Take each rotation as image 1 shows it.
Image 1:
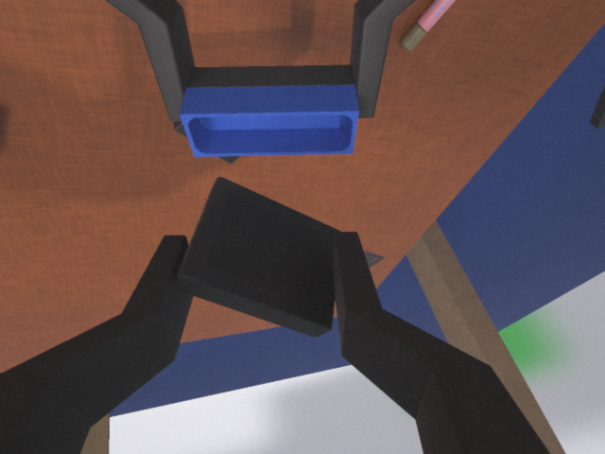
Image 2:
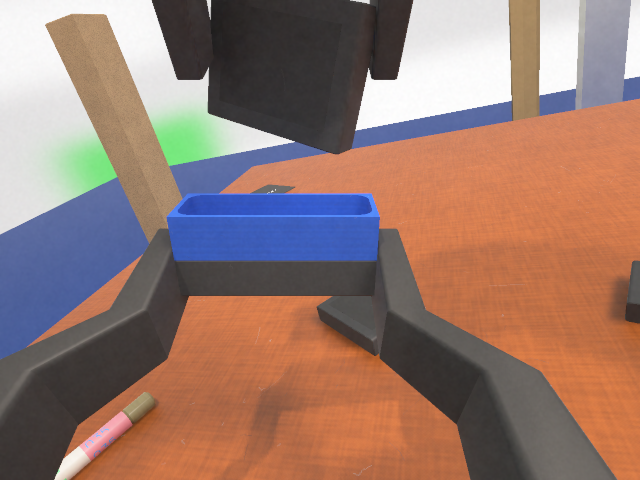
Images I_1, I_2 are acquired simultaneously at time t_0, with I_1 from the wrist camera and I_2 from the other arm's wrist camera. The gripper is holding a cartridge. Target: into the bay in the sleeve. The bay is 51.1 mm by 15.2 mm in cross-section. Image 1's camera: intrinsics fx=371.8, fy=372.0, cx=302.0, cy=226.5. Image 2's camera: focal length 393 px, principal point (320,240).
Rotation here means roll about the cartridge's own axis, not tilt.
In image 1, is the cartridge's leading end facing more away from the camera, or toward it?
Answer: Away

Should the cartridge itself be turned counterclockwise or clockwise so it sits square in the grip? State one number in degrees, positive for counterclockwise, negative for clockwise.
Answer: 29

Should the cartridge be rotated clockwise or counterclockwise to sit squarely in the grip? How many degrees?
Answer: 29° counterclockwise
